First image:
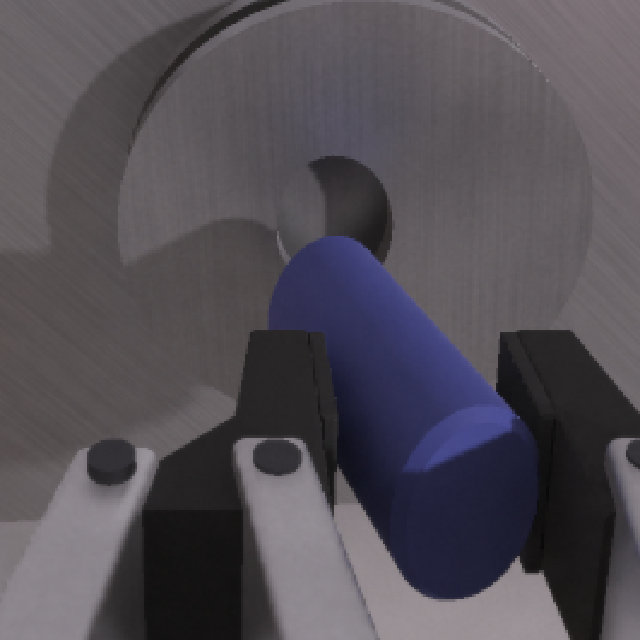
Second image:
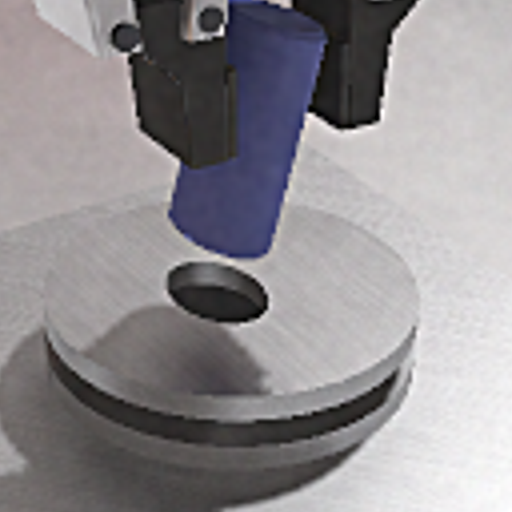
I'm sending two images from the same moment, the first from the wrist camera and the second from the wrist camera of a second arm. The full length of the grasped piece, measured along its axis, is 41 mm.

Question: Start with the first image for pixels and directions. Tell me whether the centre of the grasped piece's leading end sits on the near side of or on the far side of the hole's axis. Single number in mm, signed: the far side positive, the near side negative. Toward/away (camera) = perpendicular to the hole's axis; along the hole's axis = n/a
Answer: 4
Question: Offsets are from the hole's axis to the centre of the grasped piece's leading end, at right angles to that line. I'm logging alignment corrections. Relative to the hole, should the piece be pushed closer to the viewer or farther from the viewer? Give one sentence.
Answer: It should be pushed closer to the viewer.
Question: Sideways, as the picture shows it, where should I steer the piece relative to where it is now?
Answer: Further right
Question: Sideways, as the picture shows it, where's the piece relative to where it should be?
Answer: Too far left
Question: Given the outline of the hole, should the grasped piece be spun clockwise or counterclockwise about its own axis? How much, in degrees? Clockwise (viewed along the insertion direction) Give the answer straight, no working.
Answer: counterclockwise, 4°
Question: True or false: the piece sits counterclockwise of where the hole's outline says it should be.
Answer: False.
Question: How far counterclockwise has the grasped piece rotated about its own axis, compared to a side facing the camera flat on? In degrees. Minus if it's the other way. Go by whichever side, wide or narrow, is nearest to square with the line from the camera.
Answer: -33
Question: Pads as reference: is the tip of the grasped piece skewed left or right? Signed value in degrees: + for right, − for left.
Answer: -16
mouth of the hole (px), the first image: (334, 227)
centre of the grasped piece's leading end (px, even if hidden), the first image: (324, 309)
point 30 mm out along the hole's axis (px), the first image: (360, 349)
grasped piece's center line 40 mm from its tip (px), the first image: (468, 507)
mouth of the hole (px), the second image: (216, 291)
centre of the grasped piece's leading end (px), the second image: (217, 236)
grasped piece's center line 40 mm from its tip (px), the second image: (272, 18)
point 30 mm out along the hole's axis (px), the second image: (220, 146)
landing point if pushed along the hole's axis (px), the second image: (215, 306)
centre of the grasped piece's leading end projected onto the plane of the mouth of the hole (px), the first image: (315, 254)
